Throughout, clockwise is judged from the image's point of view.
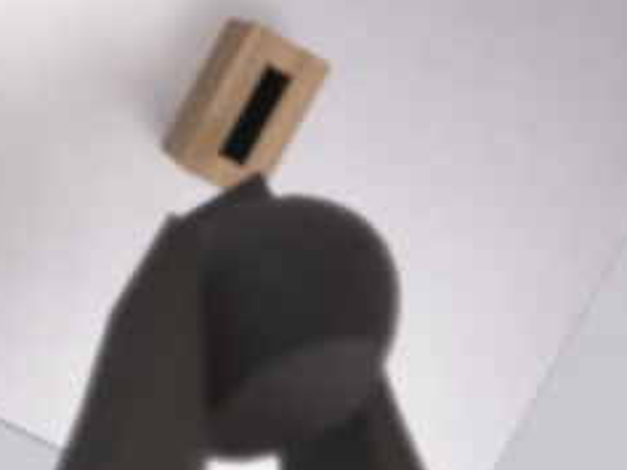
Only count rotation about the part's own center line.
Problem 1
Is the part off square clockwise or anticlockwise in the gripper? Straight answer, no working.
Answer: Clockwise
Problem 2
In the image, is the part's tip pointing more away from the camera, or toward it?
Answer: Away
